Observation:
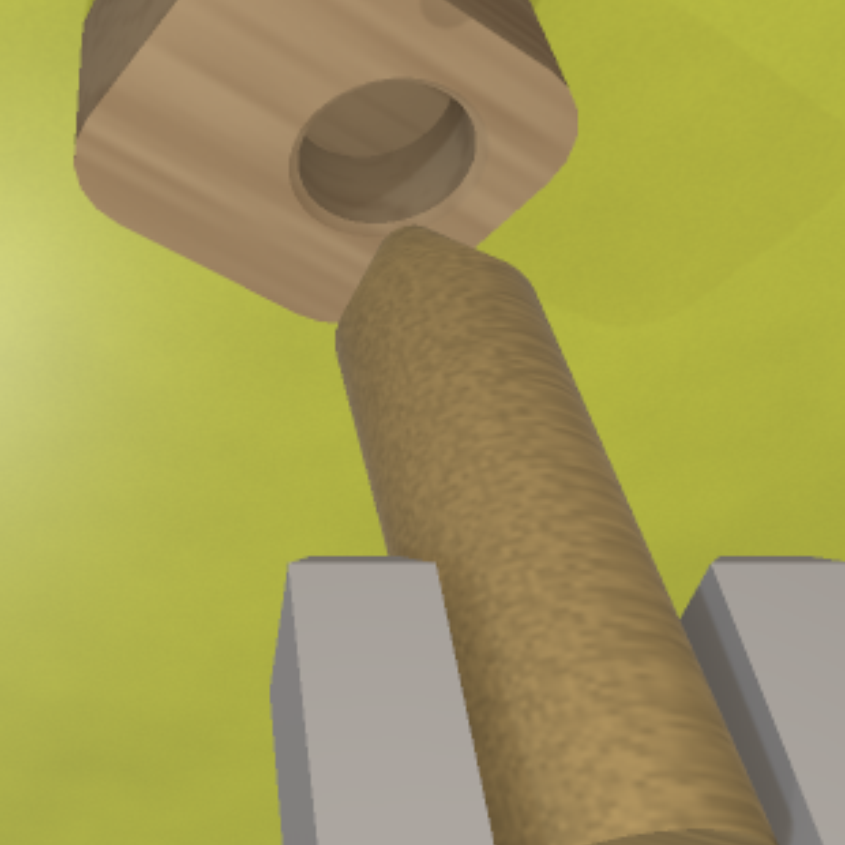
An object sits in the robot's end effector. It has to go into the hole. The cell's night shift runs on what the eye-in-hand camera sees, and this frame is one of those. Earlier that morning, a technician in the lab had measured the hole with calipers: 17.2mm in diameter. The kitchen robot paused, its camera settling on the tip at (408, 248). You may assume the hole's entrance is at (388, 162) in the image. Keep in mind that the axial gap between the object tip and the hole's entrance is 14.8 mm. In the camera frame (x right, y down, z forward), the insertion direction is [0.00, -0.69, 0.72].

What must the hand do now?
Tilt the object's tail end 4 degrees left, pivoting on its tip. Shift the object 2 mm farther from the camera. Then guide it straight in.
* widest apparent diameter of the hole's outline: 182 px
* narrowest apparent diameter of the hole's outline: 138 px
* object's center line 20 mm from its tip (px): (468, 423)
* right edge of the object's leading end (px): (437, 239)
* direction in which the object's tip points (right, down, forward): [-0.07, -0.70, 0.72]
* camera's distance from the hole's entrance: 12.2 cm
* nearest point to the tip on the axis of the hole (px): (412, 264)
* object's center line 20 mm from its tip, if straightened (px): (450, 422)
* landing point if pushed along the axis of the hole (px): (383, 146)
